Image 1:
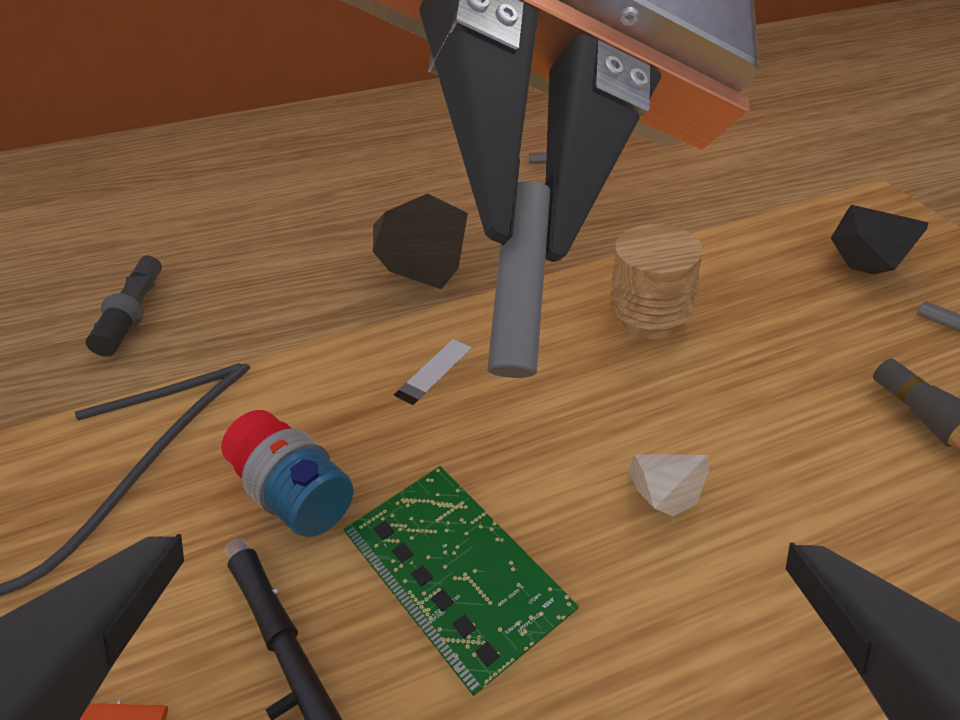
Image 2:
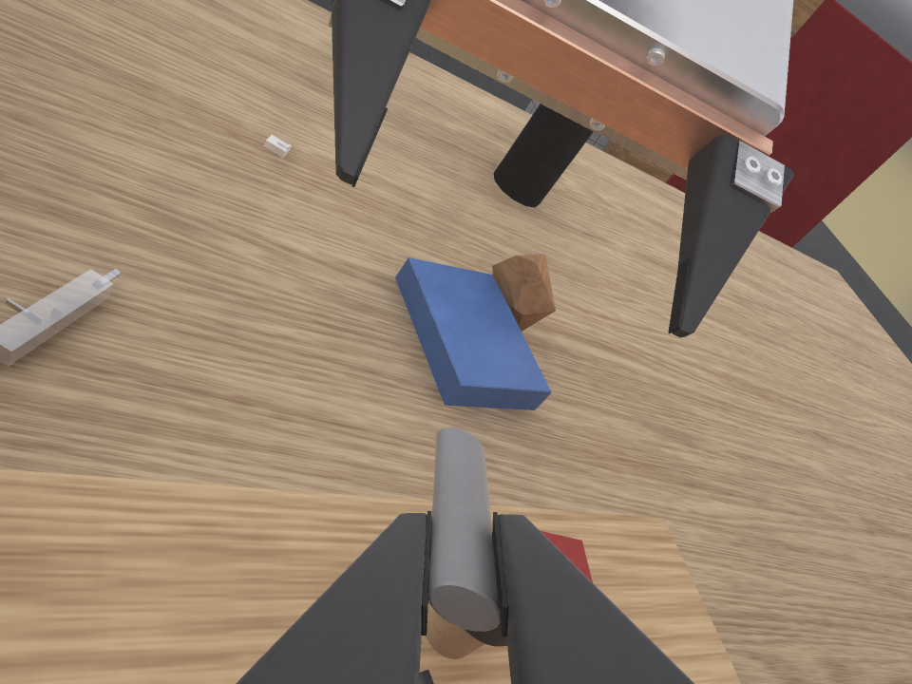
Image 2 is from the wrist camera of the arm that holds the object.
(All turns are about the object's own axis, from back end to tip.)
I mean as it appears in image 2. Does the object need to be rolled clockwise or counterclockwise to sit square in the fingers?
counterclockwise

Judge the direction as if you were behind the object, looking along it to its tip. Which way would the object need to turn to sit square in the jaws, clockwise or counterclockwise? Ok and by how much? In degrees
counterclockwise, 32°
